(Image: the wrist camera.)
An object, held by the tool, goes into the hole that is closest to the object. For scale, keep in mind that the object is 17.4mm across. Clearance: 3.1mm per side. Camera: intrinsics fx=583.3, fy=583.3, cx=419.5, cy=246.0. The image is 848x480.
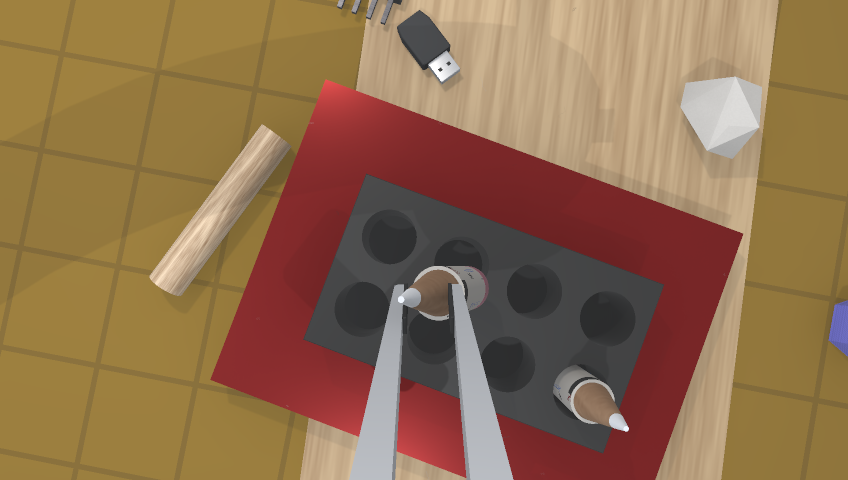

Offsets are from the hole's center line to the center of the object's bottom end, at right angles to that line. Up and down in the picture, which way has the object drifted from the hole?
Down

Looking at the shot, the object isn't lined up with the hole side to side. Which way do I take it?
Left

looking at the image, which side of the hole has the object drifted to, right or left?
right

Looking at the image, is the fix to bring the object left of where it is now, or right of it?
The fix is to bring it left.

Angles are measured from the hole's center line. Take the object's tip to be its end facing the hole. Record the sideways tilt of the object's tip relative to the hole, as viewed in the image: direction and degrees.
Right, 15.2°

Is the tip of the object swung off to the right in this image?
Yes.

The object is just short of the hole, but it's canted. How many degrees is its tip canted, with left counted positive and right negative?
-15.2°
